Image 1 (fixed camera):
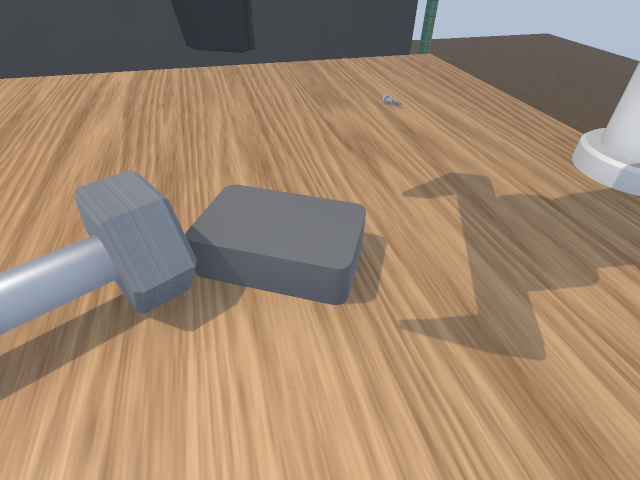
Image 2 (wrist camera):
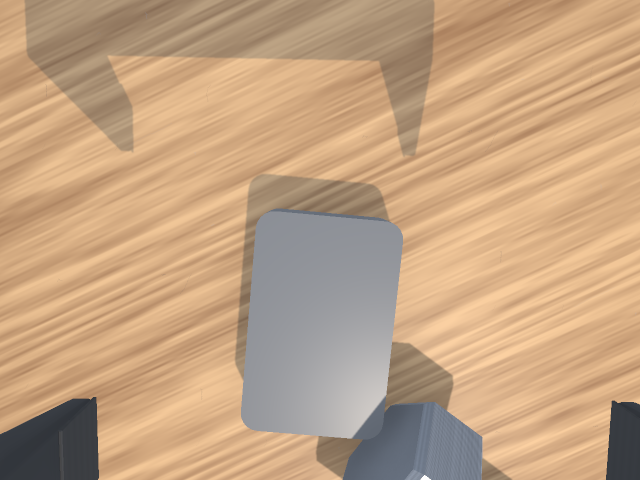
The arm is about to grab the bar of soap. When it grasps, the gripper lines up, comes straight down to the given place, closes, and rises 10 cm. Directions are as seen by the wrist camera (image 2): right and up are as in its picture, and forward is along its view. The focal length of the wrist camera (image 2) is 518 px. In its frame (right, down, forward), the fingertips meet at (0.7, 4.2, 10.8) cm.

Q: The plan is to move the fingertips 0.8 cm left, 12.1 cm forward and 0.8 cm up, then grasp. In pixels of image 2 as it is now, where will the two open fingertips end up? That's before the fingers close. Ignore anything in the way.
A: (196, 314) and (438, 317)

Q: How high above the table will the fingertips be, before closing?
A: 0.9 cm

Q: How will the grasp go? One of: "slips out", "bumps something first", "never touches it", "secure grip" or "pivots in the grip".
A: secure grip
